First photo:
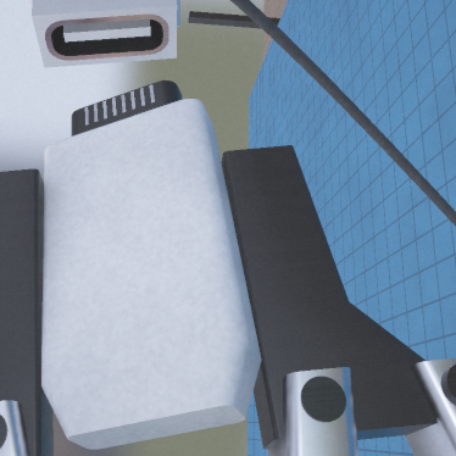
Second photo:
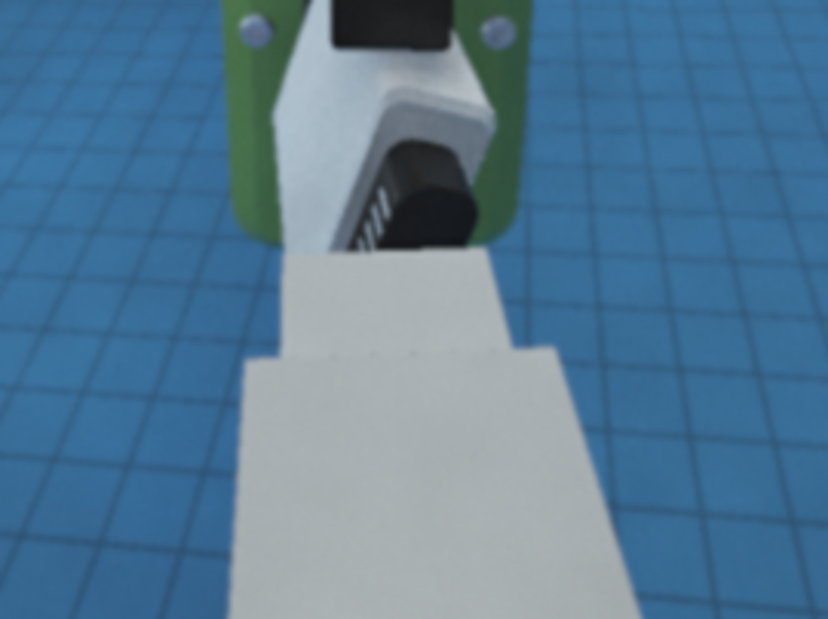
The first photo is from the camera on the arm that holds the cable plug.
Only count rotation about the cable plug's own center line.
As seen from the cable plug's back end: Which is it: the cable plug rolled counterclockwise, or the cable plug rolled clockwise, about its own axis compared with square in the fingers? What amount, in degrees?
counterclockwise, 19 degrees
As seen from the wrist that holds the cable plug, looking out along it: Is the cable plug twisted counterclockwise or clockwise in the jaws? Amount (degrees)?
counterclockwise, 19 degrees
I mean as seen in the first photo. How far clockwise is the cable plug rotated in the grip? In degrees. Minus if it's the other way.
-19
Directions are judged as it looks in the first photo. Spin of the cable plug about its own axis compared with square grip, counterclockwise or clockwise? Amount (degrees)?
counterclockwise, 19 degrees
